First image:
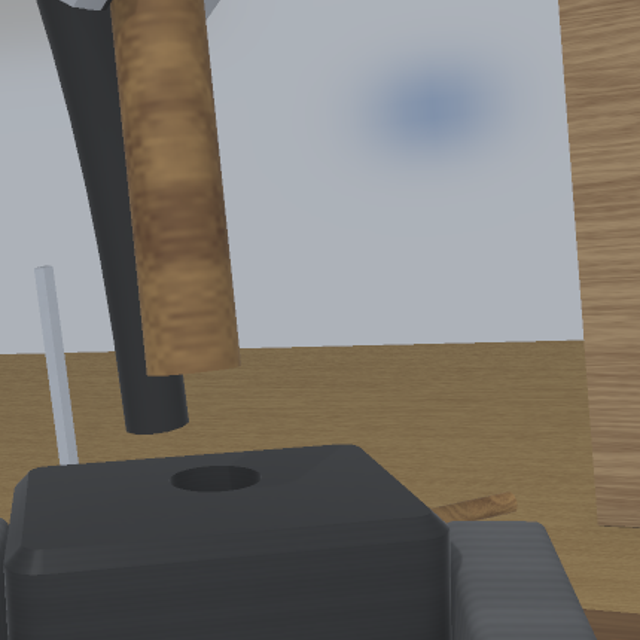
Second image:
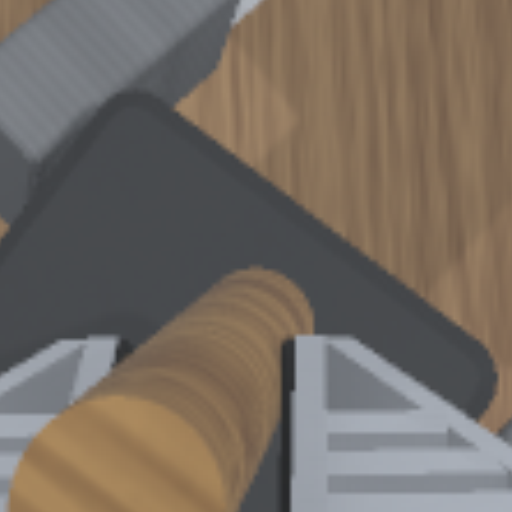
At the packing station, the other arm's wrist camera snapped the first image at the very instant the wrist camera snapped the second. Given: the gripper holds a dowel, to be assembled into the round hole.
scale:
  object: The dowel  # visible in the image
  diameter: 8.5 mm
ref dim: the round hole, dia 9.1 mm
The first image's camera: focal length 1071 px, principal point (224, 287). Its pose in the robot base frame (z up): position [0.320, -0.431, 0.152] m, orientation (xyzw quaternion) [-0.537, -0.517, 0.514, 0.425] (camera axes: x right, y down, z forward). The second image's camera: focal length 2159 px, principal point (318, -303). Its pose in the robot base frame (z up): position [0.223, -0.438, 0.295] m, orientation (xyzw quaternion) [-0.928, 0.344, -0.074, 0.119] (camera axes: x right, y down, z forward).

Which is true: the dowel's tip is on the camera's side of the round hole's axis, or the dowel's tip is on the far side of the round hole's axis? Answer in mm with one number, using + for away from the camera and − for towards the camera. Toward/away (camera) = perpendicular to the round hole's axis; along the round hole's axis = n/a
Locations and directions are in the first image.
-8.5
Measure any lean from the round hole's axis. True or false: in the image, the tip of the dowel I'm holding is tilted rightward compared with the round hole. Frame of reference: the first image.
True
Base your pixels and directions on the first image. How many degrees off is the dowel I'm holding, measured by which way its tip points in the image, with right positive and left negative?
4°
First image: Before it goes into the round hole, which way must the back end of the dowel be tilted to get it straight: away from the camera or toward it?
The back end must be tilted 7° toward the camera.
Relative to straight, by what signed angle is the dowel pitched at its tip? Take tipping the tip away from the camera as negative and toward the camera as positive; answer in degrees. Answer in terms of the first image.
+7°
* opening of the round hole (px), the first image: (215, 478)
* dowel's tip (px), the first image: (194, 370)
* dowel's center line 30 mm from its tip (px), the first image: (160, 38)
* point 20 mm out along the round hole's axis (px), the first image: (207, 276)
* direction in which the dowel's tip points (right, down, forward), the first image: [0.10, 0.99, -0.02]
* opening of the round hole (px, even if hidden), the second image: (168, 405)
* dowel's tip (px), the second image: (255, 329)
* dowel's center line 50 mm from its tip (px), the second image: (180, 427)
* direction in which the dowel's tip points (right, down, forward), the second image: [0.05, 0.19, 0.98]
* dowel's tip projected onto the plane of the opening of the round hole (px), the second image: (260, 336)
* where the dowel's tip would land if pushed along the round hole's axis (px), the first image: (199, 505)
